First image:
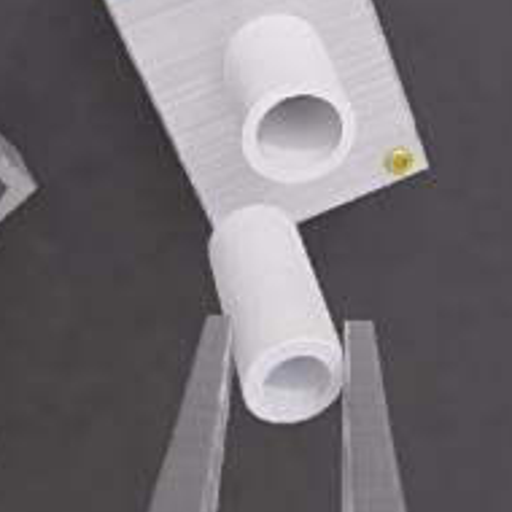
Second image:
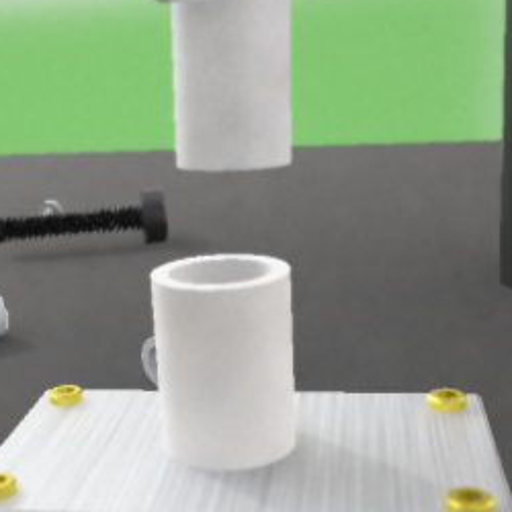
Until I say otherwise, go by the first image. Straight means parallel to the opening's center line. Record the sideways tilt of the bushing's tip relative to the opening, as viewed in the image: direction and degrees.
Left, 3°

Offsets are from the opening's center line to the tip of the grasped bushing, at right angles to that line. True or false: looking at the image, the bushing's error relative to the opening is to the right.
False

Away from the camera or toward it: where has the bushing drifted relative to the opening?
Away from it
